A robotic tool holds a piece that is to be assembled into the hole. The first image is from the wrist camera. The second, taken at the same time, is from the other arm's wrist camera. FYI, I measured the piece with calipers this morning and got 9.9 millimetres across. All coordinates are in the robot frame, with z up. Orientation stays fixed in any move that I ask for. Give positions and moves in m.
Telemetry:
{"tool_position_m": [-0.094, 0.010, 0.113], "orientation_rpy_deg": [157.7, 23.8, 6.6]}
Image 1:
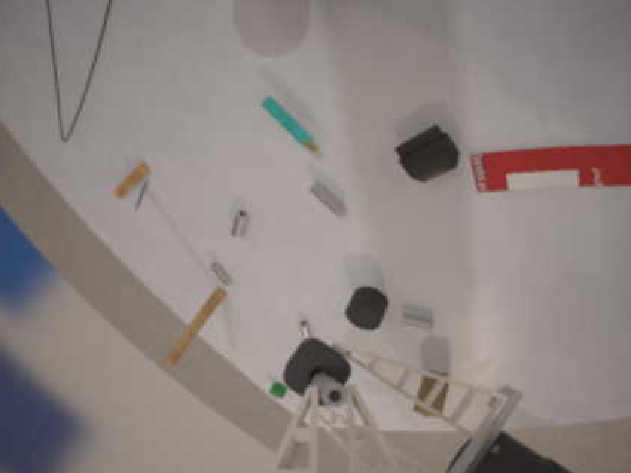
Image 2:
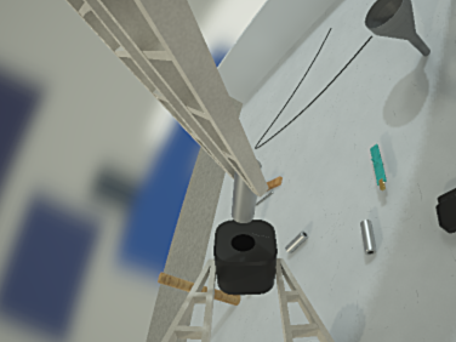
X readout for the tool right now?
-0.094
